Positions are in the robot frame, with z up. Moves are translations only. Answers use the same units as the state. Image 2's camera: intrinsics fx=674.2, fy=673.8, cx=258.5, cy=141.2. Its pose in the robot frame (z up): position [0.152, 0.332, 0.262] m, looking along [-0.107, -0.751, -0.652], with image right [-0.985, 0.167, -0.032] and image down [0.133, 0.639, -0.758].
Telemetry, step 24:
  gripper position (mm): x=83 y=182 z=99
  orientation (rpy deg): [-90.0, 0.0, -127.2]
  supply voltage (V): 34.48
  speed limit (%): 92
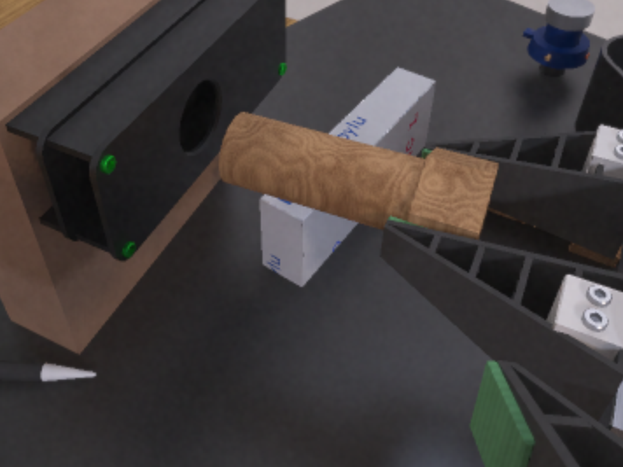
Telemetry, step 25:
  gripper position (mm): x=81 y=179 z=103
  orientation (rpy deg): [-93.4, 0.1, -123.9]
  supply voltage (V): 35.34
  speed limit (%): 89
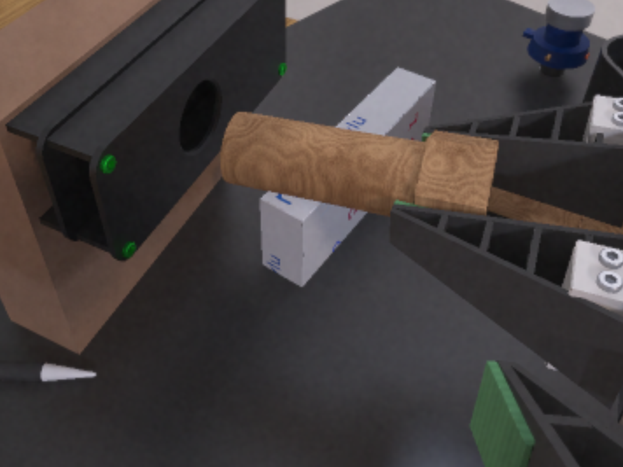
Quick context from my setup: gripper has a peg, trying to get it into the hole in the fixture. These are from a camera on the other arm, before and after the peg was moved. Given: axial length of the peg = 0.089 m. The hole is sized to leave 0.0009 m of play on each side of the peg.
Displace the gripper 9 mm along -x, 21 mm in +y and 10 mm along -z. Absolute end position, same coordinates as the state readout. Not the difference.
x=72 y=200 z=93
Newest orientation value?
[-93.4, 0.1, -123.9]
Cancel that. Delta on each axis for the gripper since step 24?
x=-2 y=-3 z=4
